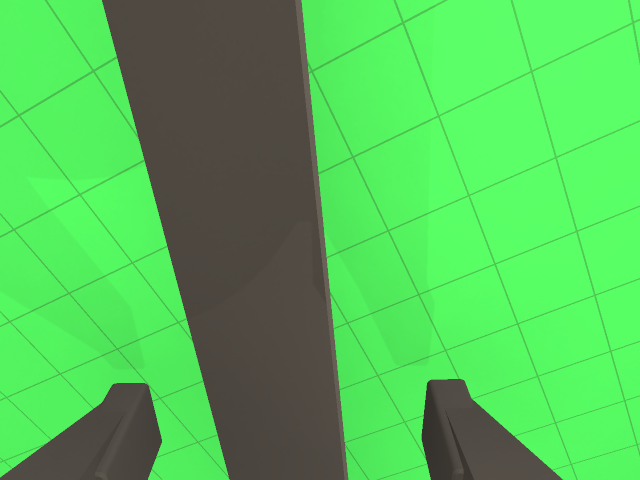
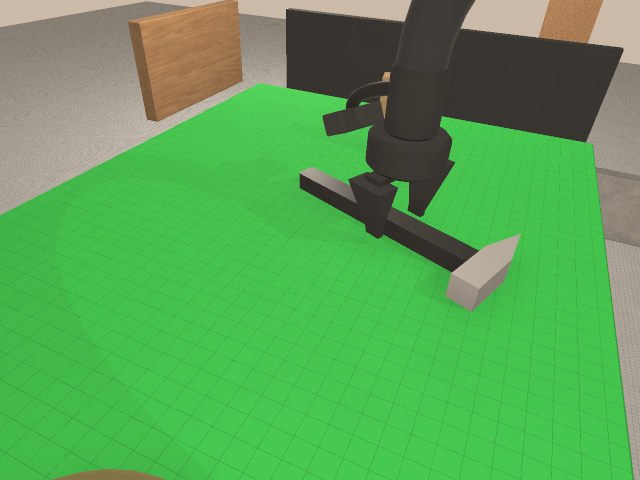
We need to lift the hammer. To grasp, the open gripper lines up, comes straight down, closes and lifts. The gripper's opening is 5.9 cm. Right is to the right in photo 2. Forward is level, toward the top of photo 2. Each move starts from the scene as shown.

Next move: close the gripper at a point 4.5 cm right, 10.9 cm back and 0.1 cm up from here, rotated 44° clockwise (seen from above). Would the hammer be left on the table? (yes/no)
yes

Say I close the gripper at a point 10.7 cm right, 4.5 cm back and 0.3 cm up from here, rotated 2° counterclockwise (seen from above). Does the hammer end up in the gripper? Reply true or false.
false
